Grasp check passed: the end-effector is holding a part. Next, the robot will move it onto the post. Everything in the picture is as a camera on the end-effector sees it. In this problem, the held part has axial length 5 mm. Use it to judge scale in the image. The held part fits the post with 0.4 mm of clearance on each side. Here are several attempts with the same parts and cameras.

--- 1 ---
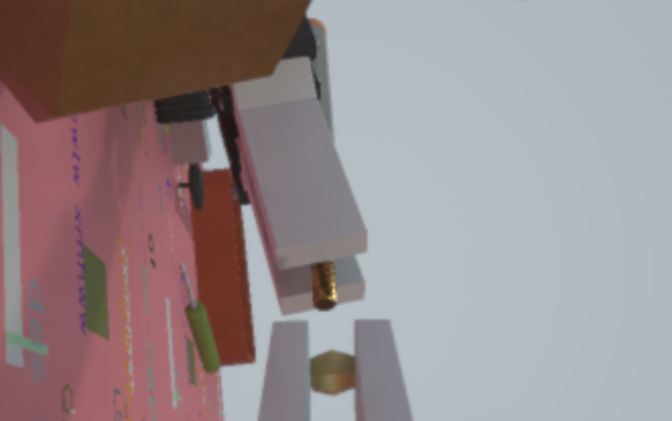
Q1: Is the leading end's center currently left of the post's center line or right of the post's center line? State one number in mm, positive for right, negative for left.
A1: 0.8

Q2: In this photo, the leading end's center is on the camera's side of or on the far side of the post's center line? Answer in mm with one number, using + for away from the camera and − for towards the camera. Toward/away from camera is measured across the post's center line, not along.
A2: -7.5

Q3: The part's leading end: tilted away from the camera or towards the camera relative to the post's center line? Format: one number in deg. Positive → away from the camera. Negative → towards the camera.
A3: 0
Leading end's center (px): (331, 362)
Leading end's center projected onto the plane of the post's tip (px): (326, 285)

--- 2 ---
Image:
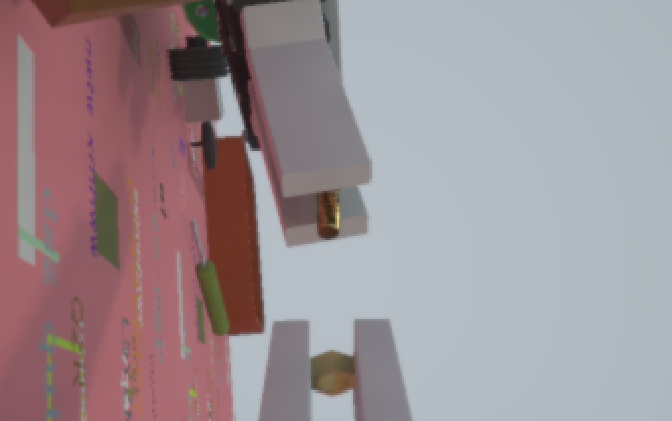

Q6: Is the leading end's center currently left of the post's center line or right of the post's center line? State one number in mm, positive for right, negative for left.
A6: 0.0

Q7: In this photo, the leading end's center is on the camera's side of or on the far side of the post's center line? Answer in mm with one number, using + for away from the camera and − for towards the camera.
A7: 0.0

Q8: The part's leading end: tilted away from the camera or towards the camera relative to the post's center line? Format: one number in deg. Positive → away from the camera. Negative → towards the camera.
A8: 0
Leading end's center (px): (332, 362)
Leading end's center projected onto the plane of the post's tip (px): (328, 232)

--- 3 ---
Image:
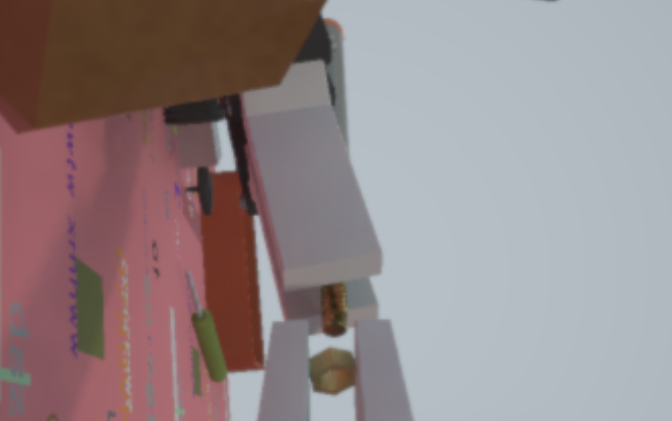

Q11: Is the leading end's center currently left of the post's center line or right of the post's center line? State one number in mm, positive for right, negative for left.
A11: -1.2

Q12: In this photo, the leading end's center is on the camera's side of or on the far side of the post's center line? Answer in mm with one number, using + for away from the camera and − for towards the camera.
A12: 0.1

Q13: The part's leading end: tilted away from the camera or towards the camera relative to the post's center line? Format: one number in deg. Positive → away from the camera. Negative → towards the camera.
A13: 6
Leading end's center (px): (330, 362)
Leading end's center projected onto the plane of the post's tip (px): (329, 331)

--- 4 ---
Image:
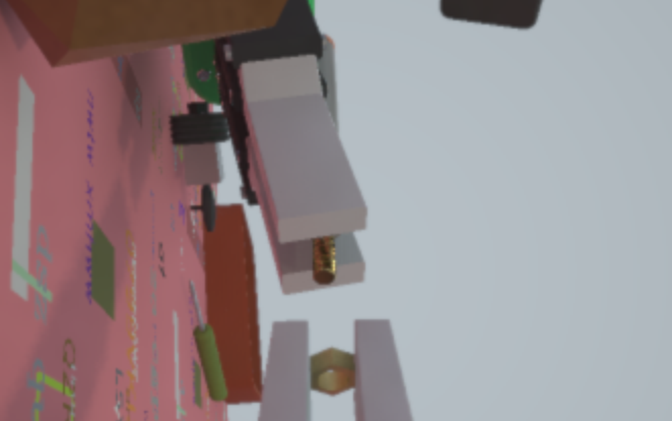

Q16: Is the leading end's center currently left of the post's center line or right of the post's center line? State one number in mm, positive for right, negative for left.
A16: 1.2

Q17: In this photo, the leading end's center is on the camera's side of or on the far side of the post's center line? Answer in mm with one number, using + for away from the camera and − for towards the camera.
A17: -3.8

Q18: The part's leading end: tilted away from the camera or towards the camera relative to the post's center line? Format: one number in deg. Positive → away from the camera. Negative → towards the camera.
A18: 0
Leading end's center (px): (331, 362)
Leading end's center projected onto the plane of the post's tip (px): (328, 266)

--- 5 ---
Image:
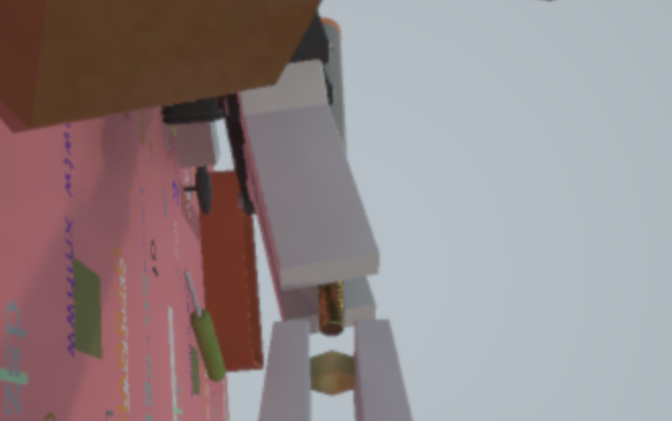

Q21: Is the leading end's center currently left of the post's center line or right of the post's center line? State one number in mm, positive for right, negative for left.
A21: -0.1

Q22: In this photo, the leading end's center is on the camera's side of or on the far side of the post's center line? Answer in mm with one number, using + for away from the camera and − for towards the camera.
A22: 0.2

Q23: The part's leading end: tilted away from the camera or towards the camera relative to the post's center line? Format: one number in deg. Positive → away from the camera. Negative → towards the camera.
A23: 0
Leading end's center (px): (332, 363)
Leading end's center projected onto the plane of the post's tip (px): (331, 330)

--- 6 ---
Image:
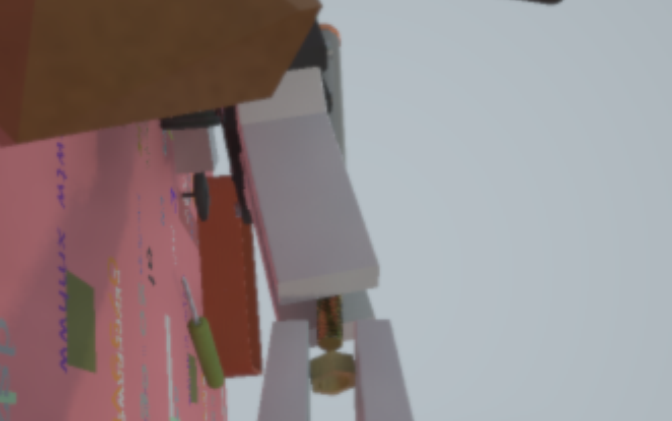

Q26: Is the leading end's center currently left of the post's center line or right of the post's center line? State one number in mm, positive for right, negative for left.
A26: -0.1

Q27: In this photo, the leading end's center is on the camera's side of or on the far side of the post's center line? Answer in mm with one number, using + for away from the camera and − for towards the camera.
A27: 1.5

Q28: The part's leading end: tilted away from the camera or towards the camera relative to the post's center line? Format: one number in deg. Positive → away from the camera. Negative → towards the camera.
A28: -2
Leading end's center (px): (330, 363)
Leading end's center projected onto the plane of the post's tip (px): (330, 348)

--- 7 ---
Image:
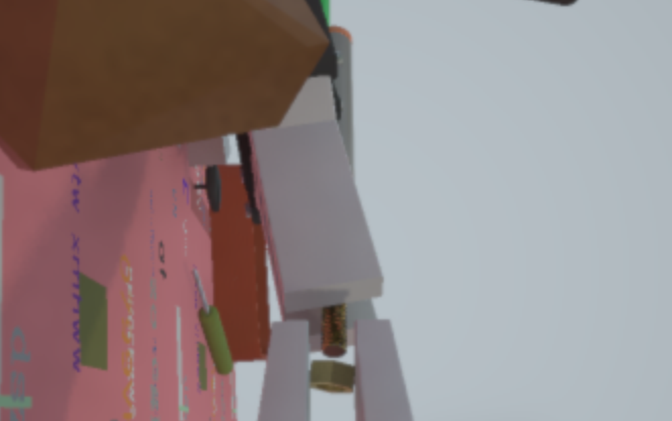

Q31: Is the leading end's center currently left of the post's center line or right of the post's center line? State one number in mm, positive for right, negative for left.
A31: 0.0

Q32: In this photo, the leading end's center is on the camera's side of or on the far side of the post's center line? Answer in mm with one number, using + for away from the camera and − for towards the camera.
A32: -3.8

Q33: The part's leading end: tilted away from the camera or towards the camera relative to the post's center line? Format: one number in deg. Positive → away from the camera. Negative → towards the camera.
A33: -18
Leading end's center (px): (333, 365)
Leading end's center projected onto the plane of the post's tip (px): (333, 343)
